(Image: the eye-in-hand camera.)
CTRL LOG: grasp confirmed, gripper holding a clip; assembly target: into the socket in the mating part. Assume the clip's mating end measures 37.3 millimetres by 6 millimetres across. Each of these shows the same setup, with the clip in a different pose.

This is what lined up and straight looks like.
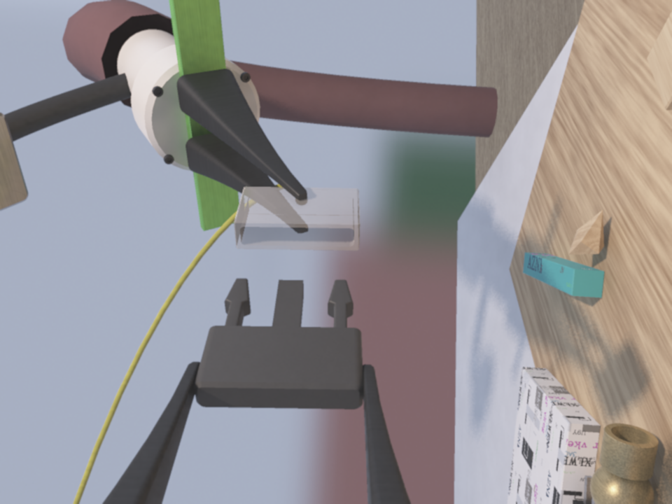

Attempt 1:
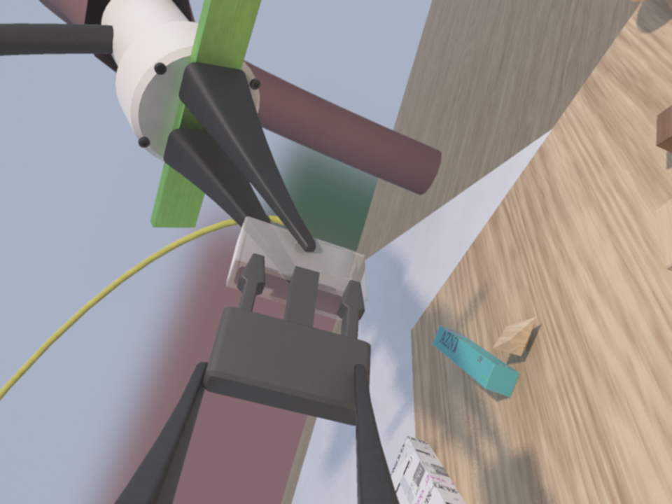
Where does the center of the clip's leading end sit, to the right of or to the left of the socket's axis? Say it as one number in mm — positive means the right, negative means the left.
1.9
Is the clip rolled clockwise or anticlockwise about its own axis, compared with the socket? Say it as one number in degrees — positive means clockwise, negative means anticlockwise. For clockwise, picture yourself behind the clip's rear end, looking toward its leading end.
-3
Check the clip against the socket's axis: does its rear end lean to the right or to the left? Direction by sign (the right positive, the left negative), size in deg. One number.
-3
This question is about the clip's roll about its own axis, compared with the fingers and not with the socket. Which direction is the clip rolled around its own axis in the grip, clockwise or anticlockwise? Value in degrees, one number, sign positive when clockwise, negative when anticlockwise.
17
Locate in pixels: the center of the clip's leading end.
(305, 274)
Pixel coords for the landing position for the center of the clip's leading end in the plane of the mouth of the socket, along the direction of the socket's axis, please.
(305, 272)

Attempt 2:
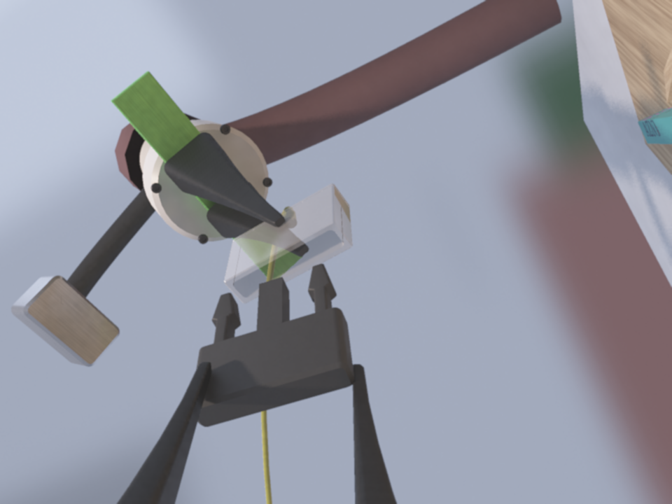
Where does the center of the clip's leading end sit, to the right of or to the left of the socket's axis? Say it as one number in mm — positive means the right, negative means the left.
-3.3
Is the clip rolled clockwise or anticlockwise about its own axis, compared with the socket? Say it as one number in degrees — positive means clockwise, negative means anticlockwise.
14
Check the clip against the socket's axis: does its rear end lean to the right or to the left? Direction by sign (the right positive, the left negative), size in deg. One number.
3
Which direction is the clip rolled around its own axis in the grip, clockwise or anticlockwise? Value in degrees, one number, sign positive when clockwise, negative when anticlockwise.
-19
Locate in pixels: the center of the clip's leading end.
(274, 286)
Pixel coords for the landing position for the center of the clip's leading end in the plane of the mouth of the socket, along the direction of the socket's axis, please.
(276, 267)

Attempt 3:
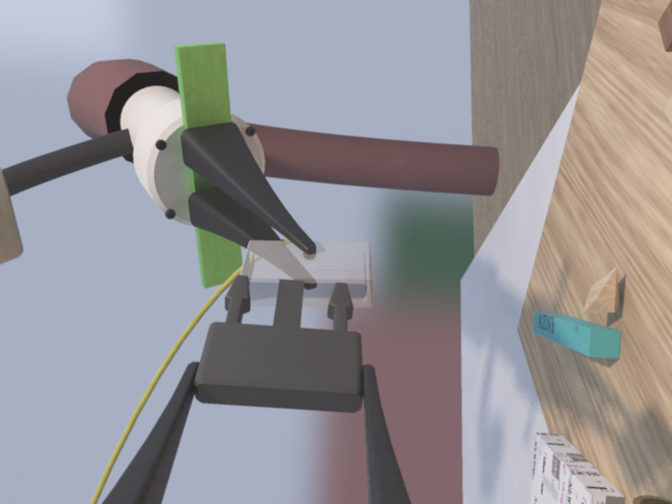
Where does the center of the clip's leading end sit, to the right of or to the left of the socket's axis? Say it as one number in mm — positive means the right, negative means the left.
-4.7
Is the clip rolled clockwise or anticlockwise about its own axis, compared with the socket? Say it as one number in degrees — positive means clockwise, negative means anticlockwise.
4
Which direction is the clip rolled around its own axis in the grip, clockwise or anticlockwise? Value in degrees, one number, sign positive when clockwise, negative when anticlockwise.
4
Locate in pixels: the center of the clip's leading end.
(291, 286)
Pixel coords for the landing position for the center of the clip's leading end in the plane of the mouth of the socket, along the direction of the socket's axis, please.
(293, 273)

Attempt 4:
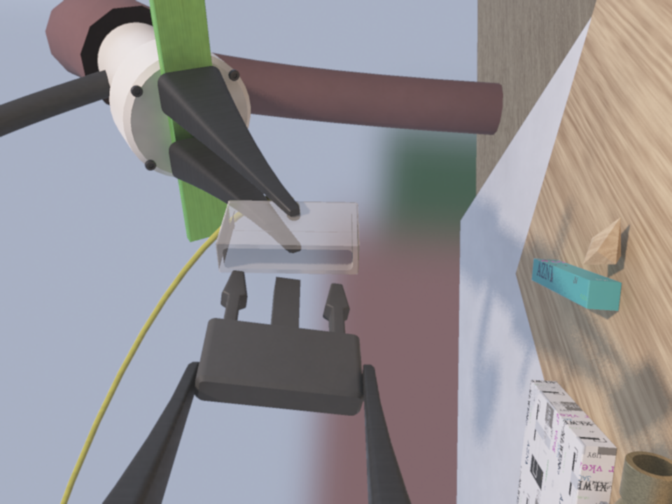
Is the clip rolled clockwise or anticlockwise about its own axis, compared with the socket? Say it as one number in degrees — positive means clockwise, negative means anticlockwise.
10
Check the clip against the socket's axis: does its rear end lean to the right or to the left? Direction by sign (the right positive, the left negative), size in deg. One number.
2
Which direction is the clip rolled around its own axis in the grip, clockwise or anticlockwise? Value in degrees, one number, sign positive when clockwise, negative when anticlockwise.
10
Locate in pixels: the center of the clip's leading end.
(287, 284)
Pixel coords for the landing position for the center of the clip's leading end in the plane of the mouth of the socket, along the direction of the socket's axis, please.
(287, 279)

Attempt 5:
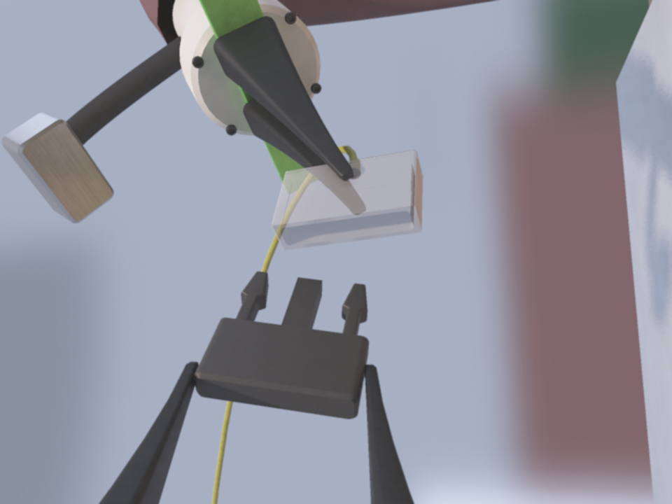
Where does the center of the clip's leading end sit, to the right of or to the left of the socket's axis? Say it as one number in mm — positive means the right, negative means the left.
-7.4
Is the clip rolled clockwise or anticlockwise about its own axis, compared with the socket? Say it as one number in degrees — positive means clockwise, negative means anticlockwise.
17
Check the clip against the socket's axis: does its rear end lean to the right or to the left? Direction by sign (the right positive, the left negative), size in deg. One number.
-4
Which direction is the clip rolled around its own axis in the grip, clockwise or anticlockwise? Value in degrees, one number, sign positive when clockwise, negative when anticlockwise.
1
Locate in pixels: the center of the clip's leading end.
(310, 285)
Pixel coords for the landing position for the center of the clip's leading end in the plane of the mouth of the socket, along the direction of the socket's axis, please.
(313, 267)
